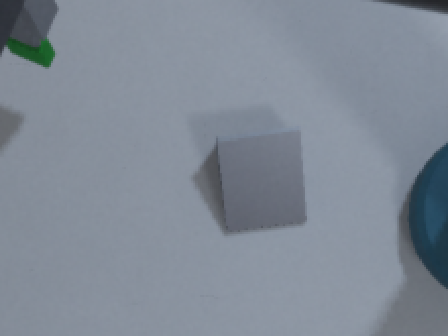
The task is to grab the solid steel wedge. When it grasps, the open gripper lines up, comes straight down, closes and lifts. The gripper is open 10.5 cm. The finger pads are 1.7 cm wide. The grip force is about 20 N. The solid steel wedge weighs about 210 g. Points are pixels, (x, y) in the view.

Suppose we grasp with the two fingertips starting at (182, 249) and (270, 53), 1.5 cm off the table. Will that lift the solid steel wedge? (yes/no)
no
